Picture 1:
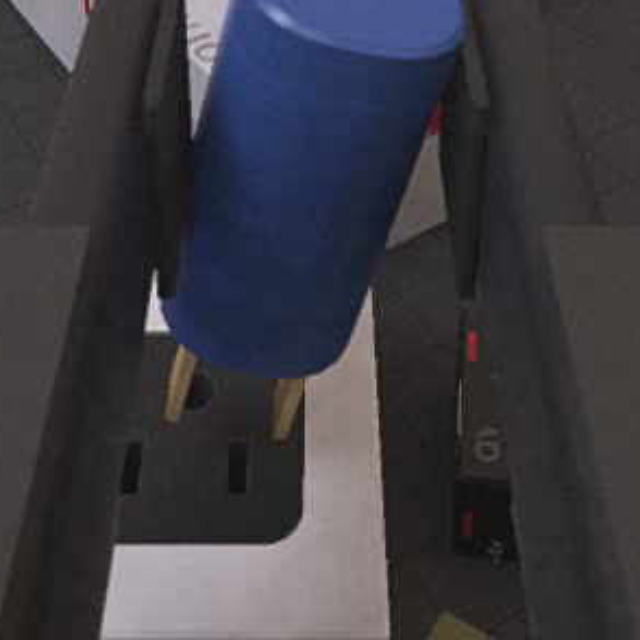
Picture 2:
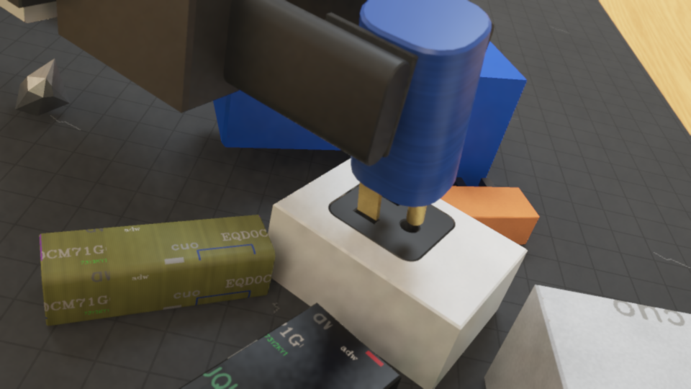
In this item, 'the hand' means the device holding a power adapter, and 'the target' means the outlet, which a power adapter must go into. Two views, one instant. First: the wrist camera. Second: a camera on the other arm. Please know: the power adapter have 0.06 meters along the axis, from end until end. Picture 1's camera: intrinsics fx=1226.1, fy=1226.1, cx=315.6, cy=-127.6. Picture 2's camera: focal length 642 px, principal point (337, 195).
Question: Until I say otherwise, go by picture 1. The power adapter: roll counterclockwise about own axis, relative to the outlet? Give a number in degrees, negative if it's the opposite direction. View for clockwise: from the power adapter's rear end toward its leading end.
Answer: 0

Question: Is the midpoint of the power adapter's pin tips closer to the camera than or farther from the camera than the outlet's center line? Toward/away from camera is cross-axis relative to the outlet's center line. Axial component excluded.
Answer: farther

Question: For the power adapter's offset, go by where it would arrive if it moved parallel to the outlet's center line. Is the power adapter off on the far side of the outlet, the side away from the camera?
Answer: Yes

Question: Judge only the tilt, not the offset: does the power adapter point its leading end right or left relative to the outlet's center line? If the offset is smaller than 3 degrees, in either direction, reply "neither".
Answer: left

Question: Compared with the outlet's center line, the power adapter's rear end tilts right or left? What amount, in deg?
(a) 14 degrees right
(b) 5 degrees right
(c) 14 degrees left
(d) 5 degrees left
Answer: a

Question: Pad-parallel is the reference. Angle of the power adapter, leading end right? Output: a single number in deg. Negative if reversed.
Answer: -14

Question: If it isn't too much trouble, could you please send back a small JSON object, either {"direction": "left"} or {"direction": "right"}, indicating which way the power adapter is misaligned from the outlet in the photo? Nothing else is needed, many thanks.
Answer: {"direction": "right"}

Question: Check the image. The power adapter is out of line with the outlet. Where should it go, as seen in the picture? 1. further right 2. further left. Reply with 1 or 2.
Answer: 2

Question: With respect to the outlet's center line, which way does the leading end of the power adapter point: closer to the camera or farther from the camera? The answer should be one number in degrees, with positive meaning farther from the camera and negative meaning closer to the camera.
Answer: 3

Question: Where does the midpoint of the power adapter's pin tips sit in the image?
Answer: (229, 373)

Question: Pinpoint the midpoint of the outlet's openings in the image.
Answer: (188, 428)

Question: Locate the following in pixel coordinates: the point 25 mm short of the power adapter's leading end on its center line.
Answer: (276, 224)

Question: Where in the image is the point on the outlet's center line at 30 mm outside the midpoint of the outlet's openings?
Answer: (176, 241)

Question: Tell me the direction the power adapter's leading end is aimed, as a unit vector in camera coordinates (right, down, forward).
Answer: [-0.24, 0.86, 0.46]

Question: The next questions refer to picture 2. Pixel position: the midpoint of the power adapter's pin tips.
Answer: (396, 209)

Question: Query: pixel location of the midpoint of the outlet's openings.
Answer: (392, 215)

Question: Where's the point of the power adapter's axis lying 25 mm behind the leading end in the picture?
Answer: (407, 142)

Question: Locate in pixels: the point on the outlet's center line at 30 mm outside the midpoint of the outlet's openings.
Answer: (422, 127)

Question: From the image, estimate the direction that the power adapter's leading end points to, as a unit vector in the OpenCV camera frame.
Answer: [-0.03, 0.68, 0.73]

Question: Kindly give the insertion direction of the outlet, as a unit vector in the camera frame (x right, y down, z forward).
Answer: [-0.20, 0.78, 0.59]

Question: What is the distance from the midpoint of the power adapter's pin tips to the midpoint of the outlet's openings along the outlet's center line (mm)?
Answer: 6.5

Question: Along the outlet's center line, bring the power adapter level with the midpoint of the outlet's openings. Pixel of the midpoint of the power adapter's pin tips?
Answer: (391, 227)

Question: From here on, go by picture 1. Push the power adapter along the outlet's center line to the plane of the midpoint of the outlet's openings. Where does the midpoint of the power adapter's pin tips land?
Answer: (231, 410)
